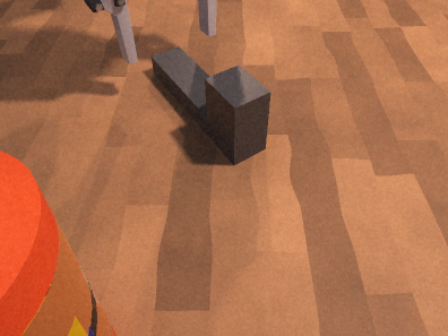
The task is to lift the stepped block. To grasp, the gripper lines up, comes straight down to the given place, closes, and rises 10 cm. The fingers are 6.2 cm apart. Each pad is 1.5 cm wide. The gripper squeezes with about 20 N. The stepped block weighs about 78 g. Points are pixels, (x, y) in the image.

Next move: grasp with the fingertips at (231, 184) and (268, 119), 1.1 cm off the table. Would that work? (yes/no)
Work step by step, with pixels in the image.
Way in: clear.
The fingers overlap it by 4.0 cm from their tips.
They meet a corner or a slope.
That's too steep for friction to hold.
Answer: no
